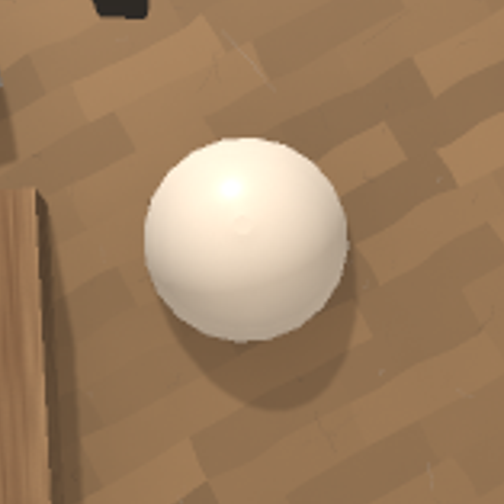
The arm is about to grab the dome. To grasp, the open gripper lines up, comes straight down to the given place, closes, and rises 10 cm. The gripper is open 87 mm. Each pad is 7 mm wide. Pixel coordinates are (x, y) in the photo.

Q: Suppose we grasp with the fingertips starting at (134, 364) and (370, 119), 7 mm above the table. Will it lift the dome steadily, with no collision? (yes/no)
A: yes
